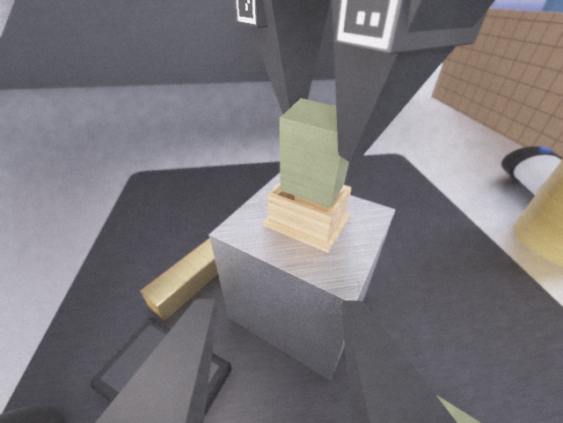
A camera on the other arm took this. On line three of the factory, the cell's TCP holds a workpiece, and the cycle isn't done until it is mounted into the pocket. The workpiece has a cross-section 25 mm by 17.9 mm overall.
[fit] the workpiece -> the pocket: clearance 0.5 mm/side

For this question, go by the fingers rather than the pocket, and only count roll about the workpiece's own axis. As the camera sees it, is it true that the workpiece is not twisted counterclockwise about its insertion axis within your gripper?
No

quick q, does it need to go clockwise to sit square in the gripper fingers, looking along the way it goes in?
yes

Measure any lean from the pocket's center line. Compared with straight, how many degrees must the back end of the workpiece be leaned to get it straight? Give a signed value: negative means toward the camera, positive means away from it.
+8°

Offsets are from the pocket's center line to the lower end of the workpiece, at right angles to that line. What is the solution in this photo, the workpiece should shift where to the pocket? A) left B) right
A

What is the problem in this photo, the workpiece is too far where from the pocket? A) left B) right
B

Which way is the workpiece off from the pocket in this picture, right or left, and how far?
Right, 1.0 mm

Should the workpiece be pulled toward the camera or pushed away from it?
pushed

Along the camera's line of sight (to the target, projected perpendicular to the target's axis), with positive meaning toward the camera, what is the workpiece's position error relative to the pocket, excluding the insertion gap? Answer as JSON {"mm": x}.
{"mm": 2.5}

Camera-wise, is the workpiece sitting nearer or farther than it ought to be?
nearer
